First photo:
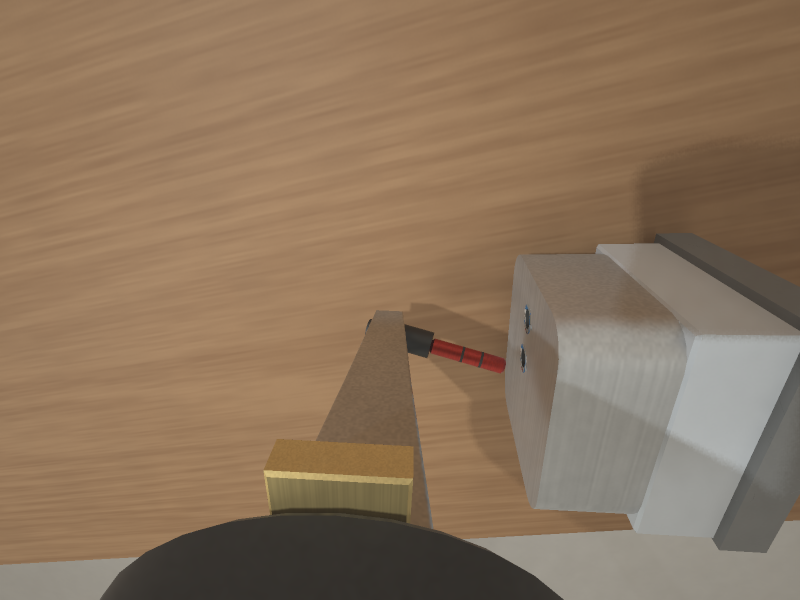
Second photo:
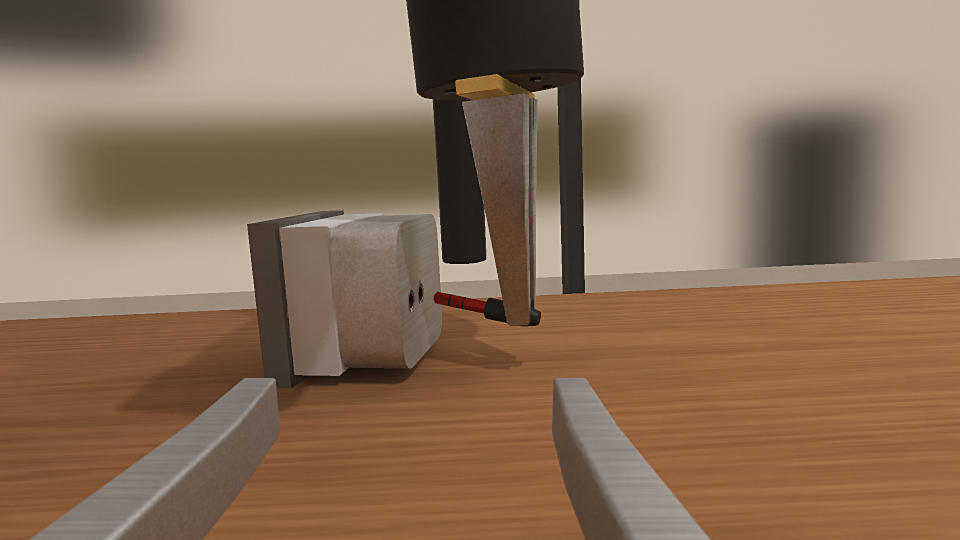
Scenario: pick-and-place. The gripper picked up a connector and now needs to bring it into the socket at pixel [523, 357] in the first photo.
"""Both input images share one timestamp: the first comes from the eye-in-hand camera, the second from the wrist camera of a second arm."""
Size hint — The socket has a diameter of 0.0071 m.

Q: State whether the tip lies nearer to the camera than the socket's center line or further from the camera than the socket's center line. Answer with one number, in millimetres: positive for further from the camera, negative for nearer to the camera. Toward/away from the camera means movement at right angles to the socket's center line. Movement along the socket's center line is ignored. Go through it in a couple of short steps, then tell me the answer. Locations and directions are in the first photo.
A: The first photo: tip at [504, 366], socket at [523, 357]
The second photo: tip at [435, 297], socket at [420, 293]
Let g be the gap along the axis, d the offset away from the first photo's camera, and s the offset downward in the first photo
s ≈ 3.4 mm
In the first photo it looks 7.1 mm out along the axis: 0.98 g + 0.2 d = 7.1
In the second photo it looks 2.0 mm across the axis (down is positive): 0.69 d - 0.72 s = 2.0
Solving: g = 5.9 mm, d = 6.4 mm
Final answer: +6.4
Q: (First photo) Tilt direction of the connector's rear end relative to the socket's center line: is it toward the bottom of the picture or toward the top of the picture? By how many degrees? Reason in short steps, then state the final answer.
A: Tip at [504, 366]
50 mm back along its center line: [383, 331]
If it were straight, that would be at [378, 364]
The difference has a component of 32.4 px toward the top of the picture
At about 2.47 px/mm, that's 32.4 / 2.47 = 13.1 mm
Its rear end leans asin(13.1 / 50) = 15° that way, so its tip points toward the bottom of the picture
Final answer: Up, 15 deg
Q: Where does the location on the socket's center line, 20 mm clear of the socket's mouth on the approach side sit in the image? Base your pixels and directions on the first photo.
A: [469, 357]
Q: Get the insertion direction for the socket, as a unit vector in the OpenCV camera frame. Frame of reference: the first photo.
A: [1.00, 0.00, -0.10]
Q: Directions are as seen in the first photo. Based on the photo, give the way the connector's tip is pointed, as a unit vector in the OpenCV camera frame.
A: [0.96, 0.26, -0.13]
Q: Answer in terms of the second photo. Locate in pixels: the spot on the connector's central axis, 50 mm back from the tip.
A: [525, 315]
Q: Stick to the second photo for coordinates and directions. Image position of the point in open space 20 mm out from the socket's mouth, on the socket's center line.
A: [458, 293]
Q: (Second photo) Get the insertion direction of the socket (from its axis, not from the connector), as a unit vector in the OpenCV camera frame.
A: [-0.98, 0.02, 0.19]
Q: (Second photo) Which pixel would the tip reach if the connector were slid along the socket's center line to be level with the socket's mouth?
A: [424, 297]
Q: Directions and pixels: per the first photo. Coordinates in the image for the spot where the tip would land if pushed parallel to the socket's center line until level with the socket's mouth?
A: [520, 366]
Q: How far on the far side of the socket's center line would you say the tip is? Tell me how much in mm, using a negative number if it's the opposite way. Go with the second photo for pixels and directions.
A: +7.0
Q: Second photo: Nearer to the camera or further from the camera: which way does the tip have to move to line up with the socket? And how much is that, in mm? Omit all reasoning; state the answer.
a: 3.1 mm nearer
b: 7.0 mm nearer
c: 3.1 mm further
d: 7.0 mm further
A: b
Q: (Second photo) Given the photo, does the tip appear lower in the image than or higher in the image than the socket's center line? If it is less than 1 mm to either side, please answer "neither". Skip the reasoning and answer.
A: Lower
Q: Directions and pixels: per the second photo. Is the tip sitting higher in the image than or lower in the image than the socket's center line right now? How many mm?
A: Lower, 2.0 mm
